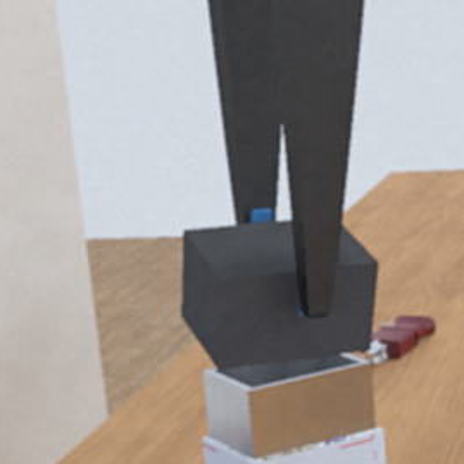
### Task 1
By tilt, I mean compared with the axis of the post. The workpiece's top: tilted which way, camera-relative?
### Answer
Toward the camera.
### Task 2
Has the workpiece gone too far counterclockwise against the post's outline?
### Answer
No
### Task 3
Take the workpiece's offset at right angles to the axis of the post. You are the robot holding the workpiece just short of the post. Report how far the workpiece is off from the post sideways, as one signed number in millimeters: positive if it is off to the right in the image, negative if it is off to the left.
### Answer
-3.0 mm
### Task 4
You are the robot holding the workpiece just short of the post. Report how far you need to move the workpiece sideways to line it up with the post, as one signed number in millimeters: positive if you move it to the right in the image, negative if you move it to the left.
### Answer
+3.0 mm
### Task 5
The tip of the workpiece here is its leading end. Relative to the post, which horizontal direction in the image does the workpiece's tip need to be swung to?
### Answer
Right
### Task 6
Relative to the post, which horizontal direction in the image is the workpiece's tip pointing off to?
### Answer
Left
